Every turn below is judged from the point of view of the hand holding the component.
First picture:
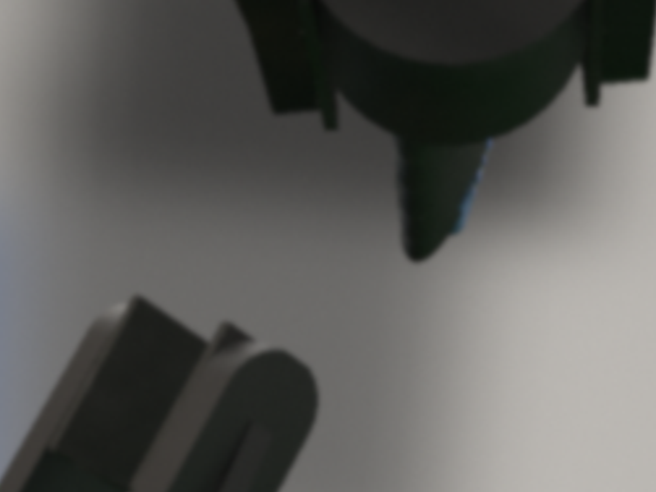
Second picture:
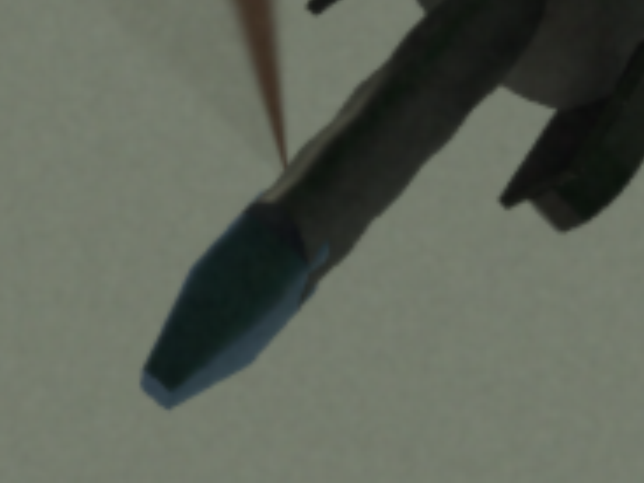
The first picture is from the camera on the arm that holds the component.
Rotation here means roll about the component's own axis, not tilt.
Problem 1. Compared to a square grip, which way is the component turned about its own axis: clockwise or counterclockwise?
Clockwise

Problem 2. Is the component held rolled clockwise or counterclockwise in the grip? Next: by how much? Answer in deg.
Clockwise, 21°
